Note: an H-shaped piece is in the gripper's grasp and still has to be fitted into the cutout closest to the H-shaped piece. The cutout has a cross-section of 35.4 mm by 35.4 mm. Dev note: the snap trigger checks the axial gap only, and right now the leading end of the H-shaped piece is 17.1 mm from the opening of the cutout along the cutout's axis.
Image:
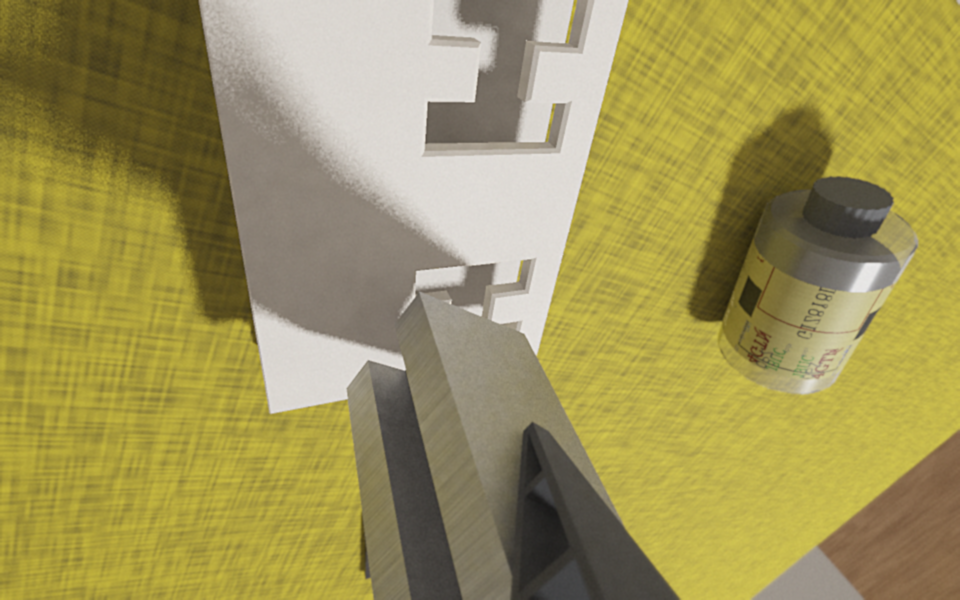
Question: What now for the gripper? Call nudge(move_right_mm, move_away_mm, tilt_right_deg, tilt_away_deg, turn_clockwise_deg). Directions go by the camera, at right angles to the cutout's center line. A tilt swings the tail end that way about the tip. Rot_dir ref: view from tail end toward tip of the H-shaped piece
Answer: nudge(14.2, 7.6, 5, 1, -30)
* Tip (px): [437, 360]
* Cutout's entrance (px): [470, 315]
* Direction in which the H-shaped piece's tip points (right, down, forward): [-0.28, -0.62, 0.73]
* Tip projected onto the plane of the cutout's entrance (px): [419, 320]
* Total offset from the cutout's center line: 16 mm
